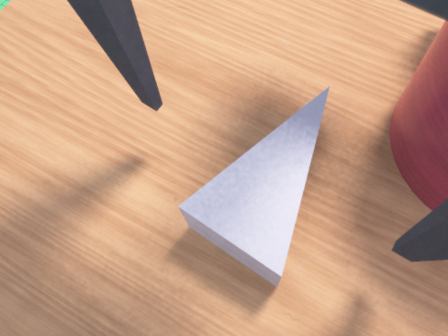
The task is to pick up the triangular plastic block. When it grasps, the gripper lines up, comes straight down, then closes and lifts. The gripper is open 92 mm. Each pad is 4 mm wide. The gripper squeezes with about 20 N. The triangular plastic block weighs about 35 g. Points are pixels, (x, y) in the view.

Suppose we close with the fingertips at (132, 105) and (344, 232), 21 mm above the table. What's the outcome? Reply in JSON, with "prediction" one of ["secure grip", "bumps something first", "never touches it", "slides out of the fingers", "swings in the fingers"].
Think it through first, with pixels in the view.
Way in: clear.
The fingers overlap it by 7 mm from their tips.
Width at the pads: 26 mm
Once gripped, the pads press on it about 15° from head-on.
Weight: about 35 g
Center of mass: (265, 195), 1 mm horizontally from the middle of where it's gripped
The pads can hold that.
Answer: {"prediction": "secure grip"}
